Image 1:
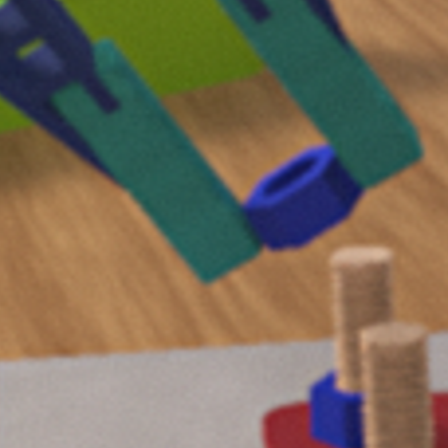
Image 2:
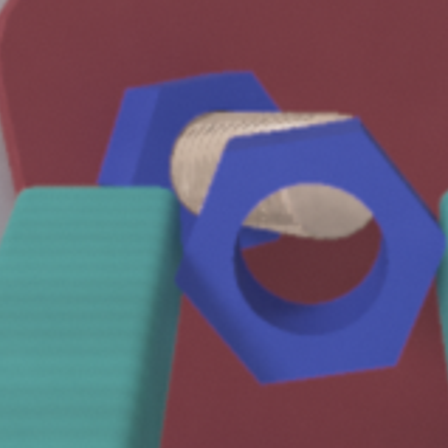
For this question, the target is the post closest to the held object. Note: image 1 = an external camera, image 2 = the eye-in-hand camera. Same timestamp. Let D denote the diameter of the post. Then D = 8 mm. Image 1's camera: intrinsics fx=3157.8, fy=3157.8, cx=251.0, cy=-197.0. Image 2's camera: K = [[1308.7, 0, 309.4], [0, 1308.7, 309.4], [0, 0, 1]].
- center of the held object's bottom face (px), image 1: (319, 220)
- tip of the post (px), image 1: (362, 254)
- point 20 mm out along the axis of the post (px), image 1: (355, 97)
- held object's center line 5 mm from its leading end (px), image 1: (297, 187)
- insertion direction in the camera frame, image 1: [0.04, 0.99, 0.12]
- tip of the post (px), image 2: (336, 177)
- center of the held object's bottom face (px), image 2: (310, 235)
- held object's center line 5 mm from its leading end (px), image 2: (310, 253)
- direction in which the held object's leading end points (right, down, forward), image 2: [0.00, -0.26, 0.97]
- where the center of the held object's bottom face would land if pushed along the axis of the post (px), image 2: (268, 228)
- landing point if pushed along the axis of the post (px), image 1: (321, 261)
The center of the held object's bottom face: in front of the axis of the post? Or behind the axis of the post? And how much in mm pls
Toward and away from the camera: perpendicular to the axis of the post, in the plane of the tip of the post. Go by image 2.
in front, 4 mm
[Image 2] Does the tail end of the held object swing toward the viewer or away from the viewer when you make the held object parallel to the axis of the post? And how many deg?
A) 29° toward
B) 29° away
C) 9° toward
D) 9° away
B
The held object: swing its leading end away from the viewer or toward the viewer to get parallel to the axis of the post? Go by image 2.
toward
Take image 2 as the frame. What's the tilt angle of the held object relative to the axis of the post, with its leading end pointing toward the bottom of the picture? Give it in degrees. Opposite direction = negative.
-10
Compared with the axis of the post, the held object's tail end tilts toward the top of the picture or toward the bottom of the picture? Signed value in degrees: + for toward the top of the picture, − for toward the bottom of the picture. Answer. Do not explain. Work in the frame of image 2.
-10
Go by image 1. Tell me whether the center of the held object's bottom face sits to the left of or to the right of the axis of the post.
left
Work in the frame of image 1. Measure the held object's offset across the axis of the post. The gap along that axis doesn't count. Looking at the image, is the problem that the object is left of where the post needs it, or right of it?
It's left of it.
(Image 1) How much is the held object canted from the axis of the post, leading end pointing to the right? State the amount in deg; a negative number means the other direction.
30
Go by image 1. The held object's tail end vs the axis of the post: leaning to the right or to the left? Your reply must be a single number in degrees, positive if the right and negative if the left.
-30
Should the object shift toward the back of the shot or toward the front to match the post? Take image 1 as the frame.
Toward the back
